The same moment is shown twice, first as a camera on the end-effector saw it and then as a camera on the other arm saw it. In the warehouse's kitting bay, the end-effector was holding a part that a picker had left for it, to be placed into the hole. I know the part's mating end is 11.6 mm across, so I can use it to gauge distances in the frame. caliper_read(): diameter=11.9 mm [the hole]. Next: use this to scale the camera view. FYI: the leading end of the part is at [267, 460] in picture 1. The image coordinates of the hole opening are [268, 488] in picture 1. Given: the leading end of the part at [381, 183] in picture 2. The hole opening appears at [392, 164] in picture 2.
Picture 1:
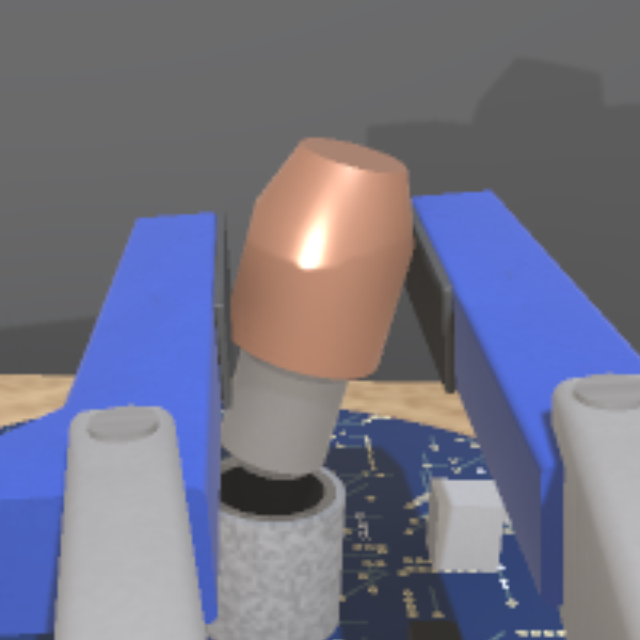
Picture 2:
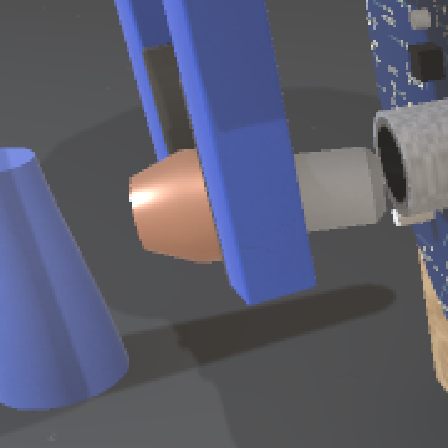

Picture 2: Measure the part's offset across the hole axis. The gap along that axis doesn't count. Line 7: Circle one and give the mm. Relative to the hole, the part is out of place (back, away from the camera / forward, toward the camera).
Back, away from the camera, 1 mm
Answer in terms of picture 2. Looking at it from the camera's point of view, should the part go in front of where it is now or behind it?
front
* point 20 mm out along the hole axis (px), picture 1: [273, 311]
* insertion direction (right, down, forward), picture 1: [0.00, 0.94, 0.33]
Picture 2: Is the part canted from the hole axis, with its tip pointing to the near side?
yes
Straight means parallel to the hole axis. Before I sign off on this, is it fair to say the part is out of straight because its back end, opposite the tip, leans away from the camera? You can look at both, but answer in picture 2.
Yes
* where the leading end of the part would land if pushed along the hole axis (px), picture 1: [267, 477]
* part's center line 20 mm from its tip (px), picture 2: [244, 200]
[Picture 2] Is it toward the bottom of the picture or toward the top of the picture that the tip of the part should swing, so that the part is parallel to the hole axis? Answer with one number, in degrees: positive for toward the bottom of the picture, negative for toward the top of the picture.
-4.8
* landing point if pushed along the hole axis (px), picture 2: [394, 180]
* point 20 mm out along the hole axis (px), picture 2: [258, 192]
